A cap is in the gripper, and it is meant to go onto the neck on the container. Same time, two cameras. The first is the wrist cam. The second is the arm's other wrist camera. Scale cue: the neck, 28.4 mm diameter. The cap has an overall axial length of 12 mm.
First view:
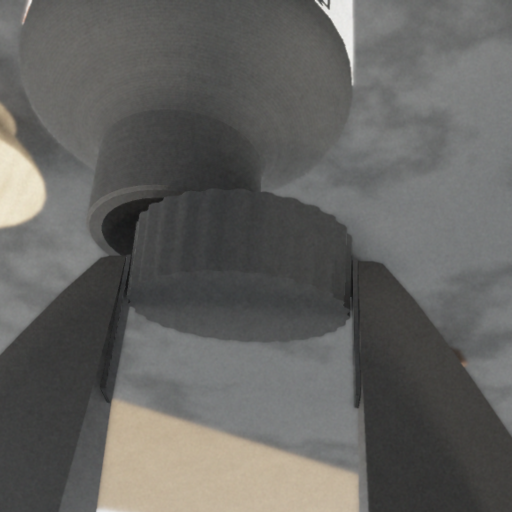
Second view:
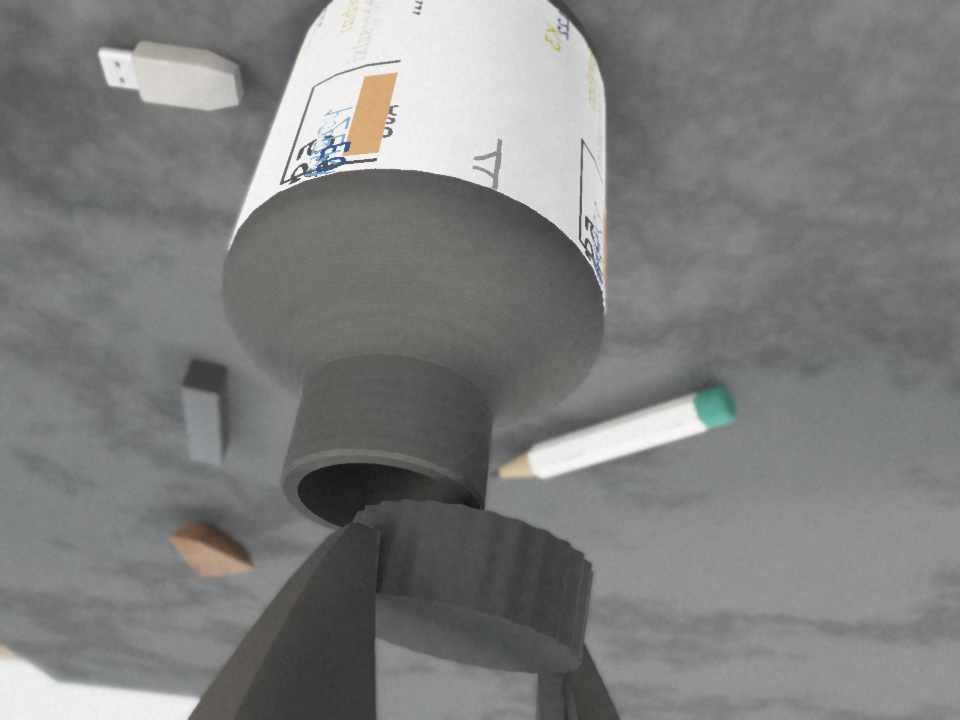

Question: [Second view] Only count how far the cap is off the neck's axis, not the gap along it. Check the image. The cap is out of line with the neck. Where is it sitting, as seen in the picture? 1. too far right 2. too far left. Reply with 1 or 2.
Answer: 1
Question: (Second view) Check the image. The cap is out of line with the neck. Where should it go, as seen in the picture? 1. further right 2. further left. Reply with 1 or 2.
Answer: 2
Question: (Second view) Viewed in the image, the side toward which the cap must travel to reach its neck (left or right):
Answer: Left
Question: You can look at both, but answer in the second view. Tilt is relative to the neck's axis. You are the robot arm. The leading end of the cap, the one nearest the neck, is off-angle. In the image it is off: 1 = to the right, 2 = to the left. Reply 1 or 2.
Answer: 1
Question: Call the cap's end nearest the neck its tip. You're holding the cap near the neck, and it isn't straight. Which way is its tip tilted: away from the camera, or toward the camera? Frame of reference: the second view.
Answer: toward
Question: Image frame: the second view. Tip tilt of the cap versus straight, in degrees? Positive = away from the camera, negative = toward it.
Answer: -5°
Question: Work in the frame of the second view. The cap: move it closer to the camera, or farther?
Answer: Closer
